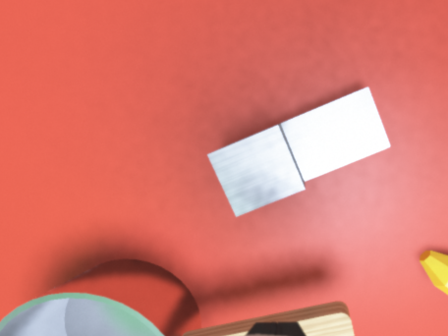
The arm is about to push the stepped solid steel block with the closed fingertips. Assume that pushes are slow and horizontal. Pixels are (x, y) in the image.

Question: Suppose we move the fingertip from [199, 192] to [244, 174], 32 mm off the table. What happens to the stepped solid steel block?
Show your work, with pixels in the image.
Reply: In the image, it goes mostly right.
The center of mass is at [286, 155].
The push's line passes through the center of mass.
Pushing right, through the center of mass, slides it with almost no turn.
Answer: It slides along with almost no turn.
